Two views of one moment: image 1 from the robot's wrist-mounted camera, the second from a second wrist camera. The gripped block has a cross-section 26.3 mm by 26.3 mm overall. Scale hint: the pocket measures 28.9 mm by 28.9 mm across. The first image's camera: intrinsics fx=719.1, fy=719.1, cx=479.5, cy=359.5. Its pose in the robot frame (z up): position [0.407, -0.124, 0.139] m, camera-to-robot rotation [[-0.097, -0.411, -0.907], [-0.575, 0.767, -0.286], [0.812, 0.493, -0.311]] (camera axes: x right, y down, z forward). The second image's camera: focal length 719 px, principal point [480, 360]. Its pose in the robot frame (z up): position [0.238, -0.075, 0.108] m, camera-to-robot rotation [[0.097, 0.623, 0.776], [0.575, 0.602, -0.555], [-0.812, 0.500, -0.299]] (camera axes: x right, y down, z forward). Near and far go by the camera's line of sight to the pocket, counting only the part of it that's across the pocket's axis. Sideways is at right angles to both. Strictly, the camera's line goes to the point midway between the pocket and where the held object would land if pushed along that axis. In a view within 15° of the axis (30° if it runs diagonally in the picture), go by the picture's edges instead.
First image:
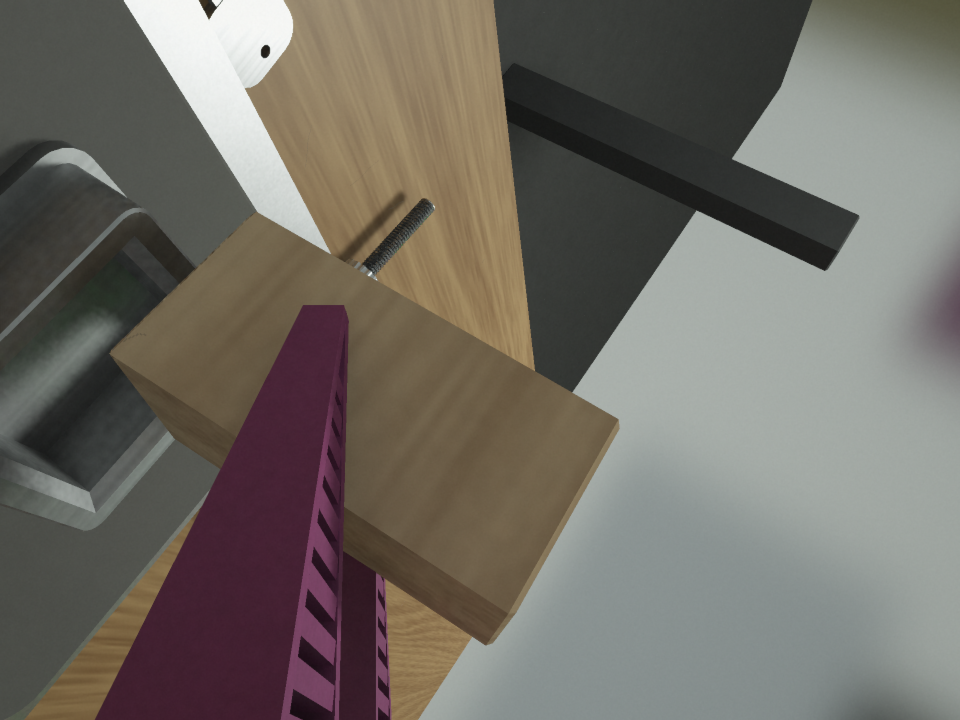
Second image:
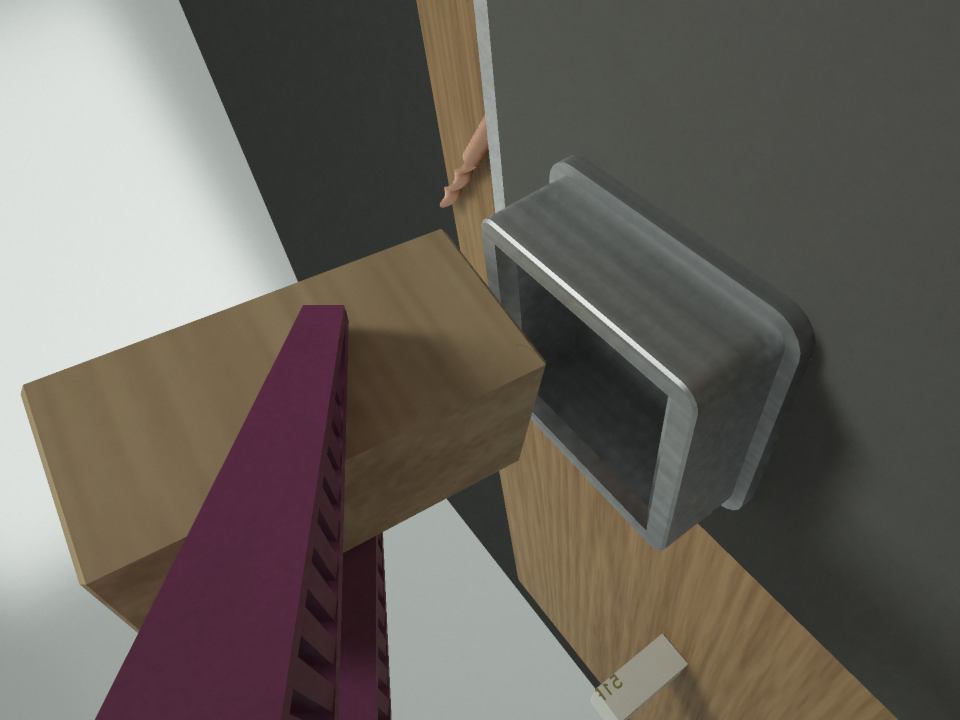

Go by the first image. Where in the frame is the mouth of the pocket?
[113, 388]

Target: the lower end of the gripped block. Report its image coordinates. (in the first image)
[209, 328]

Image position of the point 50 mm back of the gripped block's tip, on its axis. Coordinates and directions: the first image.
[510, 516]

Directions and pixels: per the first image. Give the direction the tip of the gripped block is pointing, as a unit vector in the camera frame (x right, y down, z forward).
[-0.85, -0.49, 0.19]

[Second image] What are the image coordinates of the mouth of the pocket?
[573, 392]

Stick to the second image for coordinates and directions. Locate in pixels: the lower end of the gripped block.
[485, 348]

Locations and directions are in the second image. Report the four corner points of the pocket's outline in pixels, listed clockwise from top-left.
[504, 262], [656, 397], [637, 514], [516, 389]

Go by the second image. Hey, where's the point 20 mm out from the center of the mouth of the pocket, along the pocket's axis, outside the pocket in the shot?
[455, 471]

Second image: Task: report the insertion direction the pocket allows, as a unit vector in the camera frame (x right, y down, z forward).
[0.81, -0.50, 0.30]

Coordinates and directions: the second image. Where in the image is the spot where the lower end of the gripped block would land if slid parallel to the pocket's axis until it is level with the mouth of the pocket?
[511, 332]

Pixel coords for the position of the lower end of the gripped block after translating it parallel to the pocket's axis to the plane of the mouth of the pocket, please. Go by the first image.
[185, 312]

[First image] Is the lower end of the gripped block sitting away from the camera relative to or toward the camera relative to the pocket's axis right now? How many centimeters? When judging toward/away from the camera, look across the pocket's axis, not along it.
Away, 0.1 cm

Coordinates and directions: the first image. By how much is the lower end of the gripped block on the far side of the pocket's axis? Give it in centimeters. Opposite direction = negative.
0.1

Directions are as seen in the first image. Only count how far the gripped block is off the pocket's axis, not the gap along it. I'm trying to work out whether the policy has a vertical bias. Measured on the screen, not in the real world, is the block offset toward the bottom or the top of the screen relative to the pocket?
Top

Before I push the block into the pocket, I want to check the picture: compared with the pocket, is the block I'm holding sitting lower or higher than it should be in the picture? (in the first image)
higher

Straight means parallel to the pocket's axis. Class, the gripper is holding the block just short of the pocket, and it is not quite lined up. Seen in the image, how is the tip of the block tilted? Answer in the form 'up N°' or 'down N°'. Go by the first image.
down 3.1°

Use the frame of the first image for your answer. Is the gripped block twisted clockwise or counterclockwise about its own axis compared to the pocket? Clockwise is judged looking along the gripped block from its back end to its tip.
Clockwise

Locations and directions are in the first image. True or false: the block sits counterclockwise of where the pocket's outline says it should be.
False.

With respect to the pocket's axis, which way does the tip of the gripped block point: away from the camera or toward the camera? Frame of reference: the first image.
Toward

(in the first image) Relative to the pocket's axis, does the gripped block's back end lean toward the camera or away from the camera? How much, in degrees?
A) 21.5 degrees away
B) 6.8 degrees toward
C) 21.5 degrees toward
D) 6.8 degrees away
D
